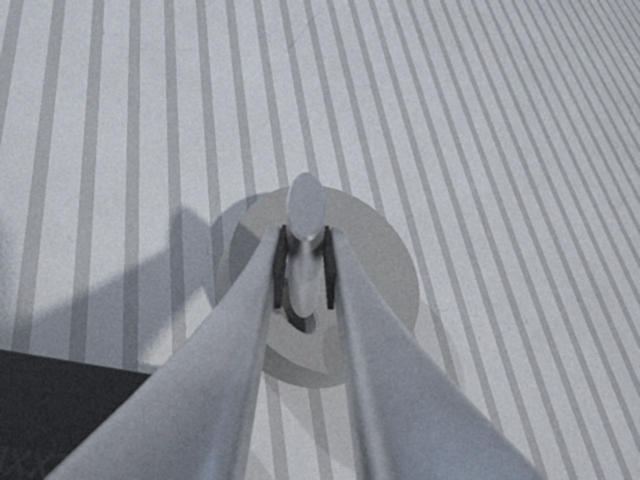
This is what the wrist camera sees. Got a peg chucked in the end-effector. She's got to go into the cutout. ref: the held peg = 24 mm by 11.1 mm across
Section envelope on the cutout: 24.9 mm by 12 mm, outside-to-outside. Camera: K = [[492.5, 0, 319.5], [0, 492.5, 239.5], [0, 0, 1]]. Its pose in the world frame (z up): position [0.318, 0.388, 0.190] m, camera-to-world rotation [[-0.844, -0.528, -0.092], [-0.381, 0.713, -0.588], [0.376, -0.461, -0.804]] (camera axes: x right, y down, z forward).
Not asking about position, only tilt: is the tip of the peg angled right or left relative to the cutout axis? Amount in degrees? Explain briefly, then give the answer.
Tip at [304, 287]
50 mm back along its center line: [306, 204]
If it were straight, that would be at [367, 219]
The difference has a component of 57.9 px left
At about 3.38 px/mm, that's 57.9 / 3.38 = 17.1 mm
Its back end leans asin(17.1 / 50) = 20° that way, so its tip points right
Answer: right, 20 deg
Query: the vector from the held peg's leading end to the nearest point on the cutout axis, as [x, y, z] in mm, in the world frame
[-1.7, 0.7, 0.0]
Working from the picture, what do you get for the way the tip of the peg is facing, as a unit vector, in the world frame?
[-0.33, -0.09, -0.94]
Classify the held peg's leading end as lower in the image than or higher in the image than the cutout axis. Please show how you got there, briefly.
Tip at [304, 287], cutout at [294, 305]
Gap along the axis ≈ 14.0 mm
Pushed straight in, it lands at [291, 301]
Its miss has a component of 3.3 px toward the top of the picture
Scale that way ≈ 2.43 px/mm
Offset = 3.3 / 2.43 = 1.4 mm
Answer: higher
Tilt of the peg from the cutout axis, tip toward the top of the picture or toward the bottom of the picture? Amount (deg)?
down, 3 deg
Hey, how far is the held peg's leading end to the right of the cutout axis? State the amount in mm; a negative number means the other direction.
-1.2
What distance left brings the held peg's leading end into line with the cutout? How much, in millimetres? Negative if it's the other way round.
-1.2
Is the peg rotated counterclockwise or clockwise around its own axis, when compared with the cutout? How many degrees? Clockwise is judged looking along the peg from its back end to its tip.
clockwise, 41 deg
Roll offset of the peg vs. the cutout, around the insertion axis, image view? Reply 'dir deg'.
cw 41
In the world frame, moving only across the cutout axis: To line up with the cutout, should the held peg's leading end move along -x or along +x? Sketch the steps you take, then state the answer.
Move right ≈ 1.2 mm, along [-0.91, -0.41, 0.00]
Move toward the bottom of the picture ≈ 1.4 mm, along [-0.41, 0.91, 0.00]
x: 1.2 × -0.91 + 1.4 × -0.41 = -1.7 mm
Answer: -x
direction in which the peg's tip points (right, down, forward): [-0.04, 0.54, 0.84]
